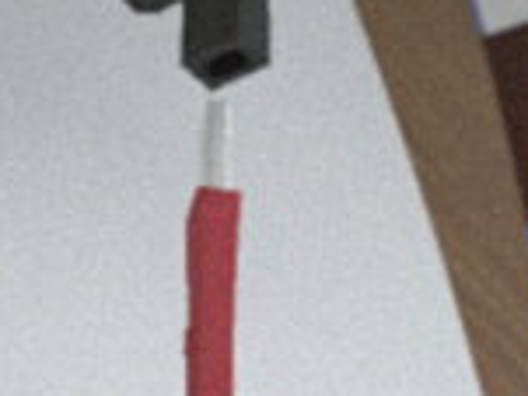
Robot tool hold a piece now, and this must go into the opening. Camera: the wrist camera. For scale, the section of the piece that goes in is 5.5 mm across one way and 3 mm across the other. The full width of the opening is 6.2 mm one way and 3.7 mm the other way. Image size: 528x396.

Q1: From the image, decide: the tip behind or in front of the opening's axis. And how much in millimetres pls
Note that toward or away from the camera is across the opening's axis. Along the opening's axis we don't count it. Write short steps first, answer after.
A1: Tip at x=215, y=112, opening at x=225, y=64
Gap along the axis ≈ 2.2 mm
Pushed straight in, it lands at x=215, y=100
Its miss has a component of 36.2 px away from the viewer
Scale that way ≈ 5.2 px/mm
Offset = 36.2 / 5.2 = 7.0 mm
Final answer: Behind, 7.0 mm
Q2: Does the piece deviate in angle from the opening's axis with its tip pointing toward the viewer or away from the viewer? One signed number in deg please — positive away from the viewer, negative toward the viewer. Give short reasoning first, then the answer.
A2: Tip at x=215, y=112
30 mm back along its center line: x=210, y=305
If it were straight, that would be at x=210, y=305
The difference has a component of 0.0 px away from the viewer
At about 4.42 px/mm, that's 0.0 / 4.42 = 0.0 mm
Its tail end leans asin(0.0 / 30) = 0° that way
Final answer: 0
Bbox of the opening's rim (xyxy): [200, 49, 250, 79]
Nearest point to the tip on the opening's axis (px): x=224, y=76
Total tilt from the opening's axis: 0°
